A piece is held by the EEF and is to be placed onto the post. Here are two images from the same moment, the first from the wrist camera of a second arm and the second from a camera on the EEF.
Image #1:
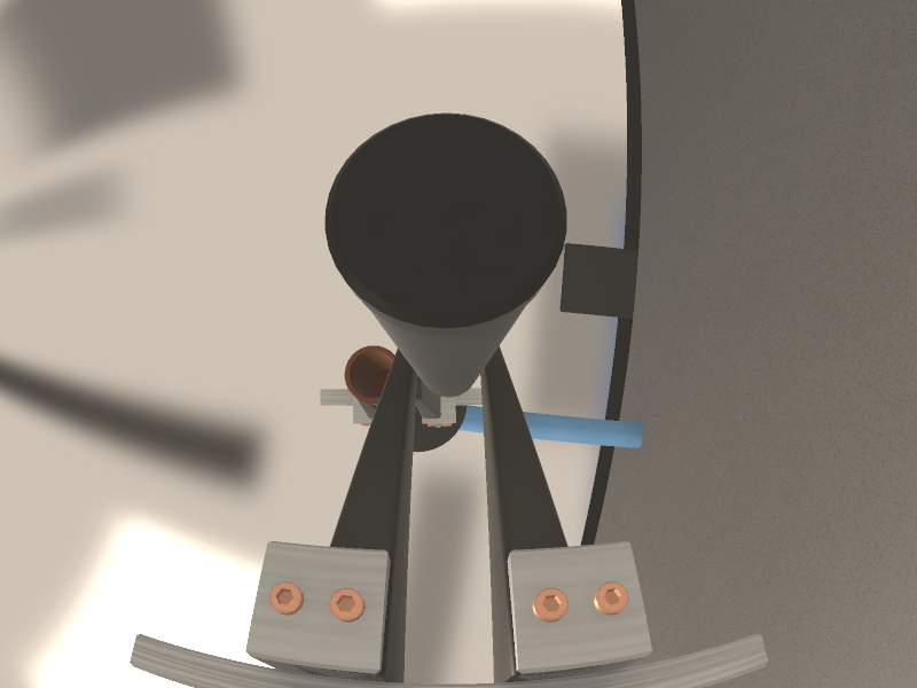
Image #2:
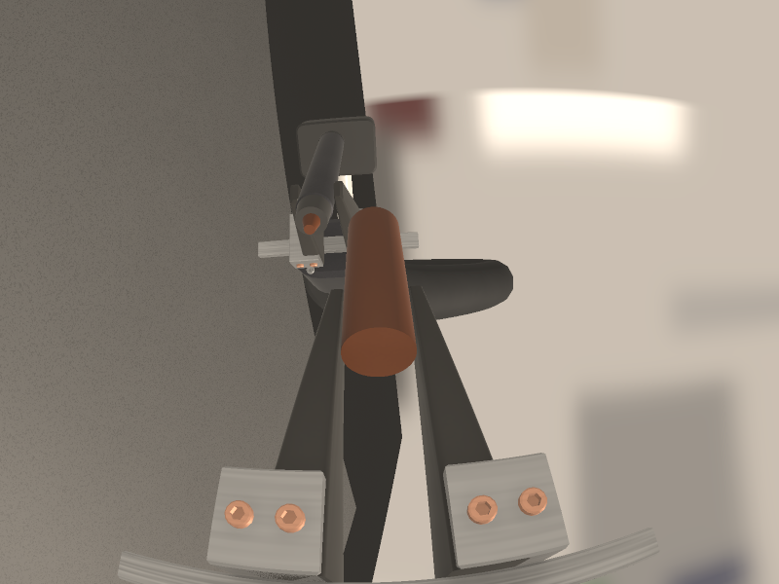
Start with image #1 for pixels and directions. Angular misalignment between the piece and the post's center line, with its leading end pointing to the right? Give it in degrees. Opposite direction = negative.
0
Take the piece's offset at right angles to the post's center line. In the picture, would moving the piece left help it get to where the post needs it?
No
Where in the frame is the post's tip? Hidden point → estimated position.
(449,374)
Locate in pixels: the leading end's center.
(372,374)
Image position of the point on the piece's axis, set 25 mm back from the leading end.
(384,381)
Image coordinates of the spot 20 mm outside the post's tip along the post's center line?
(449,380)
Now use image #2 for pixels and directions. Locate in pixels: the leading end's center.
(373,228)
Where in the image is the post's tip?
(309,229)
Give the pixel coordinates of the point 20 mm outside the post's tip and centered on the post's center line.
(302,261)
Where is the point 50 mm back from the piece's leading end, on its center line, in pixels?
(377,331)
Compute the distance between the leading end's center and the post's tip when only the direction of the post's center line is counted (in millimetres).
2.7 mm
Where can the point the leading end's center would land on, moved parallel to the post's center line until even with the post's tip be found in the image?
(373,225)
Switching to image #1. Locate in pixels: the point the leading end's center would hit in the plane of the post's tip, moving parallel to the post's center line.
(371,373)
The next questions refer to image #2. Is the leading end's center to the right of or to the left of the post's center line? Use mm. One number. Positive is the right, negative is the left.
23.0
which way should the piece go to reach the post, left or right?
left
